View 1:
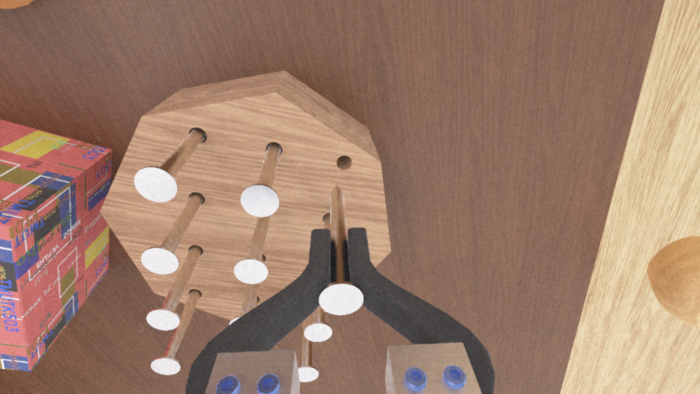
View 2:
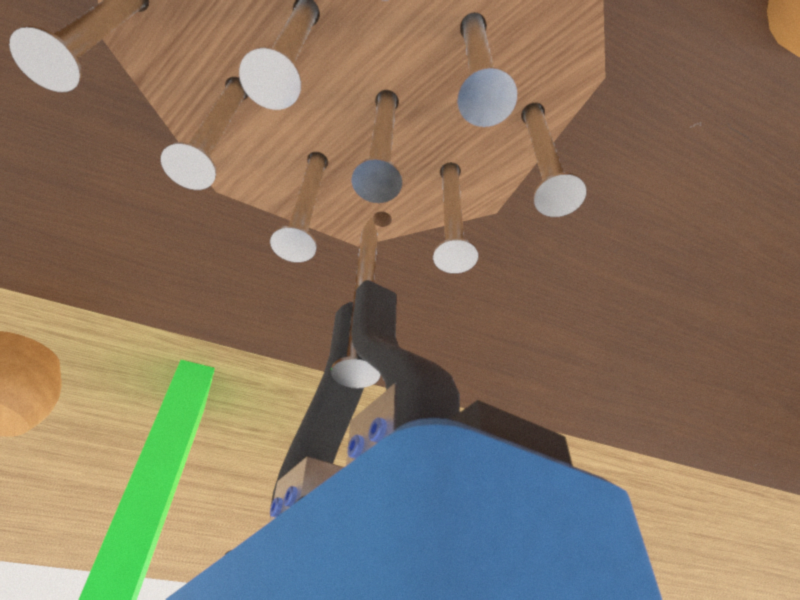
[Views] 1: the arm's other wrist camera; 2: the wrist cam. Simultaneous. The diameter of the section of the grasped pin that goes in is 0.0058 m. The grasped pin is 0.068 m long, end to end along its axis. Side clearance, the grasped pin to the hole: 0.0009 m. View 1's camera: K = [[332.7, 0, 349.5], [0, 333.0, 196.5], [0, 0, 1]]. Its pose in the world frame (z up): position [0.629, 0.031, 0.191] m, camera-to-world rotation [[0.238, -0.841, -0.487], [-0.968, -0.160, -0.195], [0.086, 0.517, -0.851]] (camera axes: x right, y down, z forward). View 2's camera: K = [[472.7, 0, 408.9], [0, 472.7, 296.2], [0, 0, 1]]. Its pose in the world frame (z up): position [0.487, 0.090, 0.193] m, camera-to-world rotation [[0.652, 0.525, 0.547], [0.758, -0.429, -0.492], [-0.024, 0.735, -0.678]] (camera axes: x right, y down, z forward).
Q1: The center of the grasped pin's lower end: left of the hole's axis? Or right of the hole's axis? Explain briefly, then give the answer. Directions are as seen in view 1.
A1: Leading end at (336,185), hole at (344,162)
Gap along the axis ≈ 9.1 mm
Pushed straight in, it lands at (335,176)
Its miss has a component of 10.2 px left
Scale that way ≈ 2.08 px/mm
Offset = 10.2 / 2.08 = 4.9 mm
Answer: left

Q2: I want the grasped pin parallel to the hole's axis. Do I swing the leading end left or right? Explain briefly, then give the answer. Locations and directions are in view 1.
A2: Leading end at (336,185)
50 mm back along its center line: (339,258)
If it were straight, that would be at (344,258)
The difference has a component of 4.8 px left
At about 3.0 px/mm, that's 4.8 / 3.0 = 1.6 mm
Its tail end leans asin(1.6 / 50) = 2° that way, so its leading end points right
Answer: left

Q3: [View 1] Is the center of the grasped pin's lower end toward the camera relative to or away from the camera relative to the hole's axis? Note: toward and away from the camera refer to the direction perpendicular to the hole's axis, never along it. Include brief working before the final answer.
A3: View 1: leading end at (336,185), hole at (344,162)
View 2: leading end at (371,218), hole at (382,219)
Let g be the gap along the axis, d the offset away from view 1's camera, and s the offset to the right in view 1
s ≈ -4.9 mm
In view 1 it looks 9.5 mm out along the axis: 0.43 g + 0.9 d + 0.03 s = 9.5
In view 2 it looks 0.2 mm out along the axis: 0.62 g - 0.3 d + 0.73 s = 0.2
Solving: g = 9.2 mm, d = 6.3 mm
Answer: away
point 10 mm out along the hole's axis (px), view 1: (345,172)
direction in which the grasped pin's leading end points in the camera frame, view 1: [-0.05, -0.52, 0.85]
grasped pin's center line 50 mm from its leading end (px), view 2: (360,322)
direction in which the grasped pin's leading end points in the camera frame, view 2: [0.00, -0.72, 0.70]
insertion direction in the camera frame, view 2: [0.02, -0.73, 0.68]
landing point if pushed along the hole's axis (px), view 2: (372,203)
